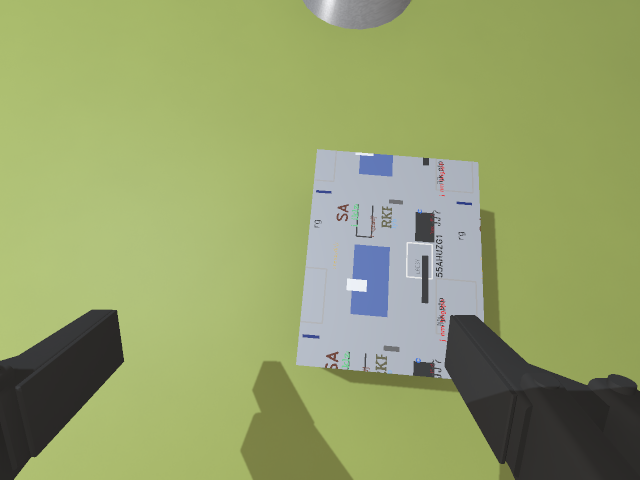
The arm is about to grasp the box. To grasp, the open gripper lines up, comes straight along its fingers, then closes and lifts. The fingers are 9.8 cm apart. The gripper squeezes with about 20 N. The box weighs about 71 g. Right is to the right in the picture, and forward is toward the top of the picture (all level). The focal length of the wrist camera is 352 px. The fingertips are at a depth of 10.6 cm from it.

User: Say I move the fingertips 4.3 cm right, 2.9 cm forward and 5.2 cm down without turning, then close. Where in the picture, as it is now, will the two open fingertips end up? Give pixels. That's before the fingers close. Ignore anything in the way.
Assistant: [282, 271] and [493, 275]

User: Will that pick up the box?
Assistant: Yes.
